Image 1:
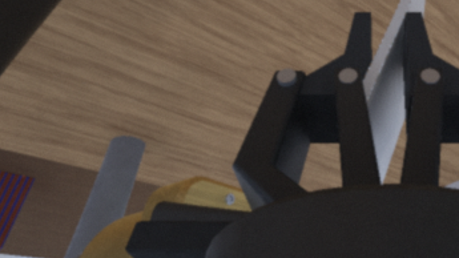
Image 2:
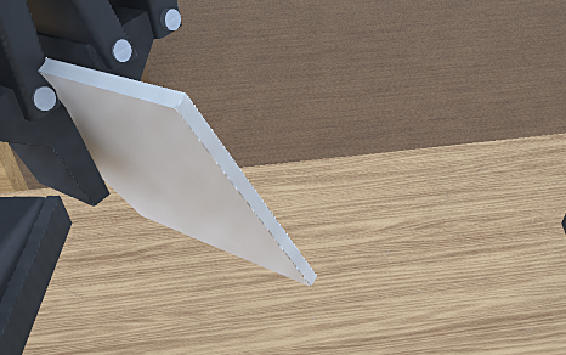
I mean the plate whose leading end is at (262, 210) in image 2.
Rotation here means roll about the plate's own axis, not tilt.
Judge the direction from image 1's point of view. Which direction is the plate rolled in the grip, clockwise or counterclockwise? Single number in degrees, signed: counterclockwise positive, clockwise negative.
-18
